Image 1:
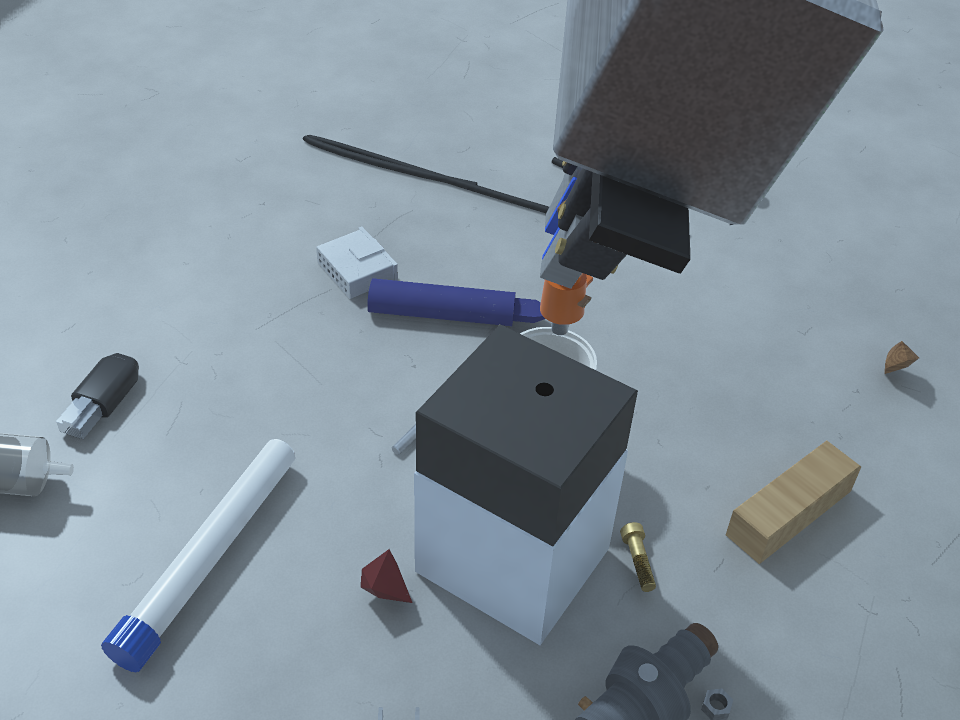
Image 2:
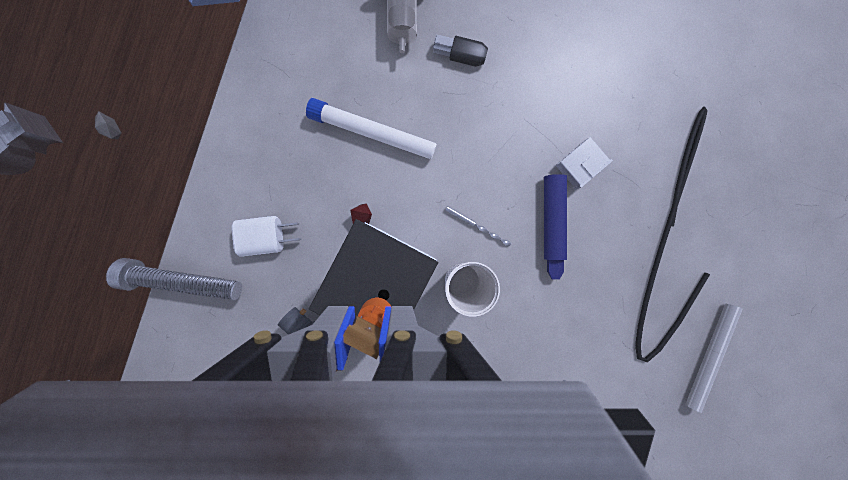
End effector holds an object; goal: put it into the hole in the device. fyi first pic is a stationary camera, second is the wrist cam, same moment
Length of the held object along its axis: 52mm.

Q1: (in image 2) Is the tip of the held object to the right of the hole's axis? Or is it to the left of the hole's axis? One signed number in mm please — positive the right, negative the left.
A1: 1

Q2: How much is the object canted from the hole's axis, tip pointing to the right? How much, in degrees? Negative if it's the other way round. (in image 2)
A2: -1

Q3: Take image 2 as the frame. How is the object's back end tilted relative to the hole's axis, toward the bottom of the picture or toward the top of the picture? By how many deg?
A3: 0°

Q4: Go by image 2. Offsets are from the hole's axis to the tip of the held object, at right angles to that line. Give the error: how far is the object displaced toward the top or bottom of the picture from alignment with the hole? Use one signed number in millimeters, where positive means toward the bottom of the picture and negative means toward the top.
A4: +3 mm

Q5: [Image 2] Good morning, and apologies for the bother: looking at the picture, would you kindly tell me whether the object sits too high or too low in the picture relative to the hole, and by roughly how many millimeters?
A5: Too low, by 3 mm
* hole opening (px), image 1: x=544, y=389
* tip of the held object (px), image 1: x=559, y=329
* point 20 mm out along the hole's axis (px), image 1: x=549, y=348
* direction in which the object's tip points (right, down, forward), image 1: [-0.04, 0.72, 0.70]
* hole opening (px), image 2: x=383, y=295
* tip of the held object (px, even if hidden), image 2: x=378, y=310
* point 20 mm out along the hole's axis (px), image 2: x=379, y=301
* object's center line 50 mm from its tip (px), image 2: x=363, y=341
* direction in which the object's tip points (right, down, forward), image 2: [-0.02, 0.02, 1.00]
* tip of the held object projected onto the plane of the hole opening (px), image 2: x=384, y=300
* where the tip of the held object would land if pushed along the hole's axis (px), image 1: x=552, y=388
